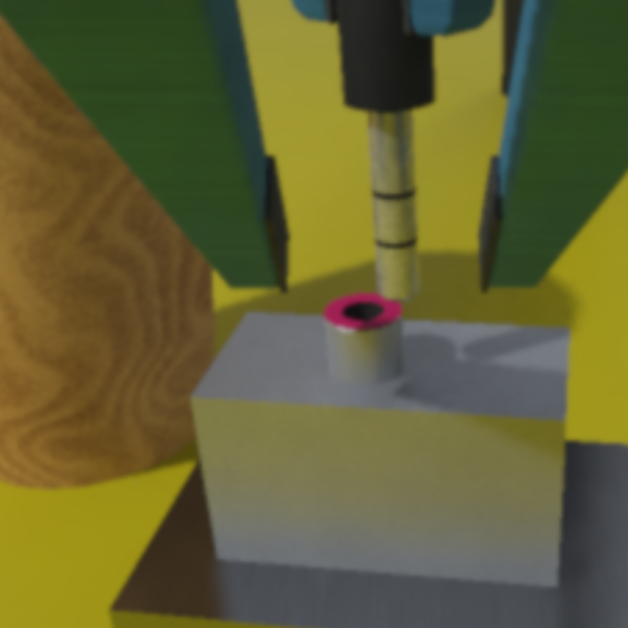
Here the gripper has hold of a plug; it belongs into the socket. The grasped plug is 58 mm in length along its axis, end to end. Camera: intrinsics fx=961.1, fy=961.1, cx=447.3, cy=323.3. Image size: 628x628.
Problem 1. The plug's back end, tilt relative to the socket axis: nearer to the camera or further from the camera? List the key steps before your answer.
If it were straight, the plug would be seen about 63° from end-on
It's seen about 65° from end-on
Its back end leans 65 - 63 = 2° further from the camera, so its lower end points nearer to the camera
So: further
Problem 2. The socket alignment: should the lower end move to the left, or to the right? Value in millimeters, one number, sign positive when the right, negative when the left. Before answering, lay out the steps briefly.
Lower end at (399, 295), socket at (363, 311)
Gap along the axis ≈ 3.5 mm
Pushed straight in, it lands at (400, 316)
Its miss has a component of 36.5 px to the right
Scale that way ≈ 6.42 px/mm
Offset = 36.5 / 6.42 = 5.7 mm
So: -5.7
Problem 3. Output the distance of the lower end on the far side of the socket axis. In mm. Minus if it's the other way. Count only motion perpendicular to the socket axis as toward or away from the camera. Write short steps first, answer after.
Lower end at (399, 295), socket at (363, 311)
Gap along the axis ≈ 3.5 mm
Pushed straight in, it lands at (400, 316)
Its miss has a component of 6.8 px nearer to the camera
Scale that way ≈ 2.99 px/mm
Offset = 6.8 / 2.99 = 2.3 mm
So: -2.3
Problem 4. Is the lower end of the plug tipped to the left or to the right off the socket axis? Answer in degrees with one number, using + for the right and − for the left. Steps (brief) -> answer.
Lower end at (399, 295)
30 mm back along its center line: (389, 100)
If it were straight, that would be at (390, 102)
The difference has a component of 1.2 px to the left
At about 7.2 px/mm, that's 1.2 / 7.2 = 0.2 mm
Its back end leans asin(0.2 / 30) = 0° that way
So: 0
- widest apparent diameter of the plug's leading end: 29 px
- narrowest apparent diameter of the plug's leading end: 12 px
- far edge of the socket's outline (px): (362, 301)
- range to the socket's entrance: 15.1 cm
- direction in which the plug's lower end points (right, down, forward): [0.02, 0.89, 0.45]
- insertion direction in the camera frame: [0.01, 0.88, 0.48]
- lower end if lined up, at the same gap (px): (361, 291)
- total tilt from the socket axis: 2°
